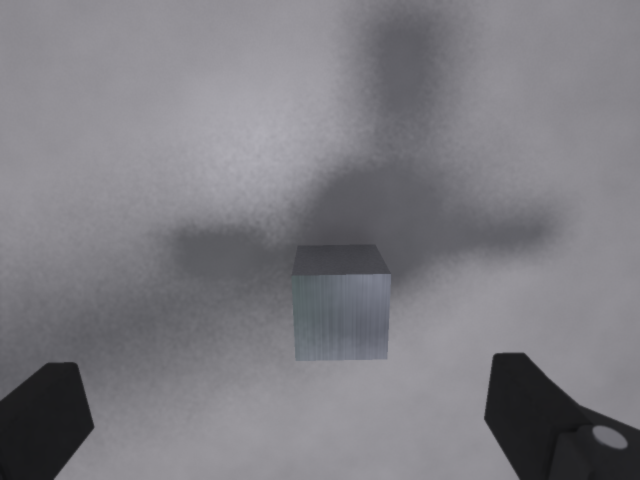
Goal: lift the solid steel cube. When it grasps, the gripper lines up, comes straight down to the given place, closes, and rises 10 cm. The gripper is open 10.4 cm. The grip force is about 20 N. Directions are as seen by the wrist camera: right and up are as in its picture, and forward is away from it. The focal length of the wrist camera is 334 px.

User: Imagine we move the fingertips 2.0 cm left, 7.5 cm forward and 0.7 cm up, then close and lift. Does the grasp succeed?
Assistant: No

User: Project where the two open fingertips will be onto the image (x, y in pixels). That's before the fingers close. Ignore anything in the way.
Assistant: (154, 309) and (368, 304)

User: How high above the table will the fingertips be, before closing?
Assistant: 2.7 cm

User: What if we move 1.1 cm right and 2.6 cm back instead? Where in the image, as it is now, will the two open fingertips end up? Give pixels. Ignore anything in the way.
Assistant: (46, 463) and (619, 451)

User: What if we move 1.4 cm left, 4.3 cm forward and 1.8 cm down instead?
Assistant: (128, 391) and (396, 385)

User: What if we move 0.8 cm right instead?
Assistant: (117, 395) and (517, 387)

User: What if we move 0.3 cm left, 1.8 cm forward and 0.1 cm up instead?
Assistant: (118, 365) and (449, 358)

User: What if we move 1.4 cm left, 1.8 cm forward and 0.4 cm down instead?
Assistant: (83, 382) and (412, 375)

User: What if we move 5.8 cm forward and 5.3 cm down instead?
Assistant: (180, 454) and (419, 449)

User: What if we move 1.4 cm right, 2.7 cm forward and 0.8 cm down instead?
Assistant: (183, 381) and (488, 374)
